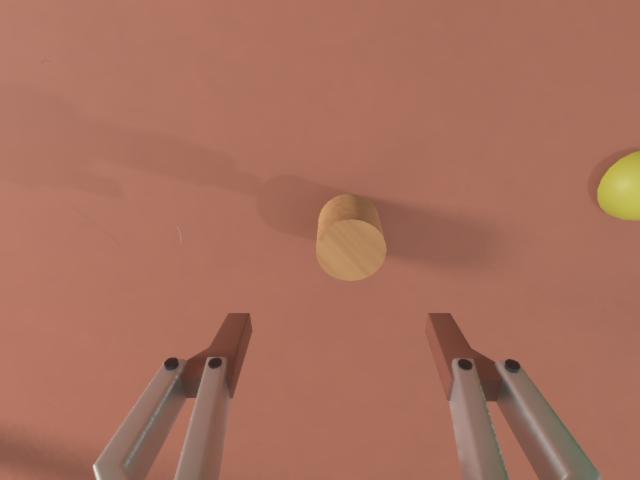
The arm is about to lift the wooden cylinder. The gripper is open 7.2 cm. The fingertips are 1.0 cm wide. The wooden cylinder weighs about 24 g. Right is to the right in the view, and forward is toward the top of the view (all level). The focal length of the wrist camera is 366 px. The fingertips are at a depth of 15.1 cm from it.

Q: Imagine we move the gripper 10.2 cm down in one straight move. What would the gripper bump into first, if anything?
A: The table

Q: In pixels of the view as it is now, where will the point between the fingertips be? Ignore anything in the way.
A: (336, 220)

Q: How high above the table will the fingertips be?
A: -1.5 cm
